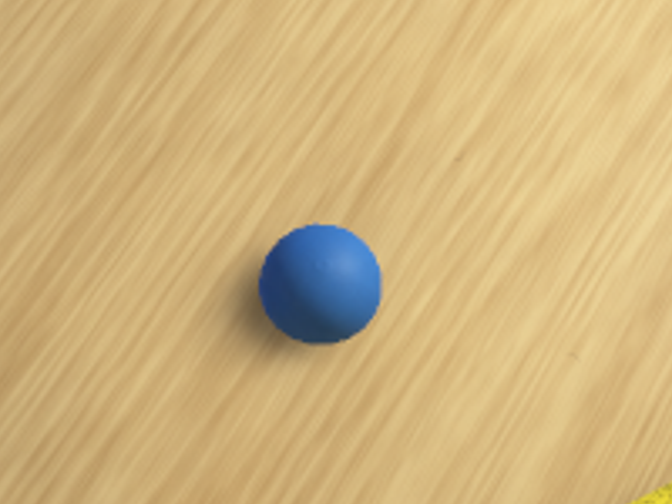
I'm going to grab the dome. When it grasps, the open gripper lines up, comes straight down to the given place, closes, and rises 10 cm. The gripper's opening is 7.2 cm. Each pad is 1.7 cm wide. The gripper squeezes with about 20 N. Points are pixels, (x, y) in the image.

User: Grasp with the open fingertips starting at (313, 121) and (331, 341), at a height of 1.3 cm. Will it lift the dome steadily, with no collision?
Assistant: No.
